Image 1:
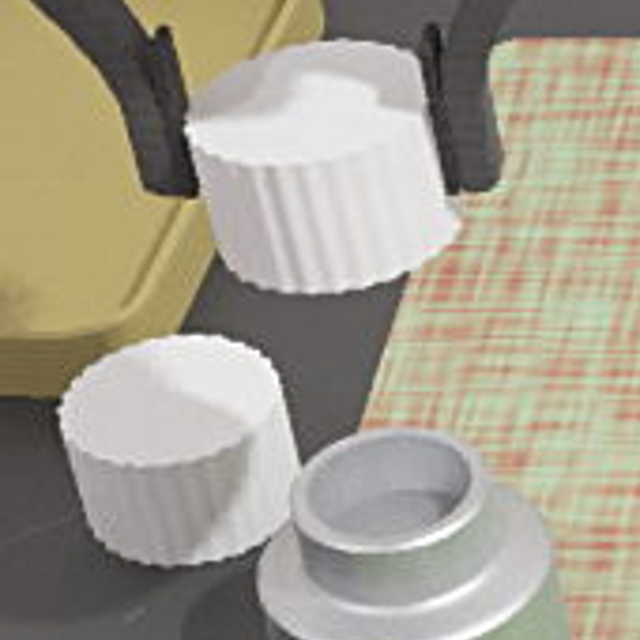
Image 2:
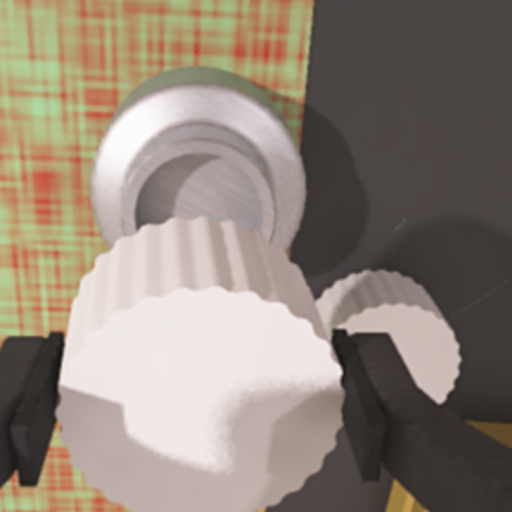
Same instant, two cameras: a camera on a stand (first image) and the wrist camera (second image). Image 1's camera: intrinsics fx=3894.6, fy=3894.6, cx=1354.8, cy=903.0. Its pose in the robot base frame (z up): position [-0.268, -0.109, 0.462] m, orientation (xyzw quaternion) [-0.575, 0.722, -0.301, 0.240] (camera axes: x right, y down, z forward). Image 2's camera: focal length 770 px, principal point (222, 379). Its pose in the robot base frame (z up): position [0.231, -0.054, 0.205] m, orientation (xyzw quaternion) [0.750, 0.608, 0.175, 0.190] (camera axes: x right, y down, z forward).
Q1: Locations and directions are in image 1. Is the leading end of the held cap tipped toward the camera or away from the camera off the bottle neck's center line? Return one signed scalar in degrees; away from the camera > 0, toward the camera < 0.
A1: -4
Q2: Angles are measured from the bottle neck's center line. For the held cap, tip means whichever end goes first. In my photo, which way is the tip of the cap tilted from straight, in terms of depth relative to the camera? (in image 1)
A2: Toward the camera
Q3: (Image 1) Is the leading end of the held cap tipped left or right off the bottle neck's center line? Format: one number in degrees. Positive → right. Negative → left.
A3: 2
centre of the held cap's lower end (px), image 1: (342, 227)
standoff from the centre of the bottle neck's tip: 52 mm
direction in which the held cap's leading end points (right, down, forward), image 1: [0.05, 0.75, 0.66]
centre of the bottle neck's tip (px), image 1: (389, 485)
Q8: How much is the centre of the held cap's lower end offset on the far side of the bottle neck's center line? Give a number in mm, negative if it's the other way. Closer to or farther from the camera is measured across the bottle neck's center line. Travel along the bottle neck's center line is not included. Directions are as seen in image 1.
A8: 2
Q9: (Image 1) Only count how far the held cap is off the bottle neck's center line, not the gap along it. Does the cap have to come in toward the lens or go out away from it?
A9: in
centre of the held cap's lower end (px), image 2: (194, 332)
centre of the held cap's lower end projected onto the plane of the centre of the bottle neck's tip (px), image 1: (397, 477)
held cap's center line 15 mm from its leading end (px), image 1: (321, 147)
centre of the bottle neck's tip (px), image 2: (199, 218)
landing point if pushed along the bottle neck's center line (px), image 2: (194, 227)
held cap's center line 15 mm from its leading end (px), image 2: (199, 384)
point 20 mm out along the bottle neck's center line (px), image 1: (368, 392)
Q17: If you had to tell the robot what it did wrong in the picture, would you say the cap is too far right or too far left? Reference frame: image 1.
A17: I'd say it's too far right.
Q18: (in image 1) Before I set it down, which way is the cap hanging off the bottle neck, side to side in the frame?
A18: Right
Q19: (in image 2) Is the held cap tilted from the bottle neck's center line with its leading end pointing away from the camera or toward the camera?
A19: toward
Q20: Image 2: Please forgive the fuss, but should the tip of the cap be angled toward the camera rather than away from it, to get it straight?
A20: No
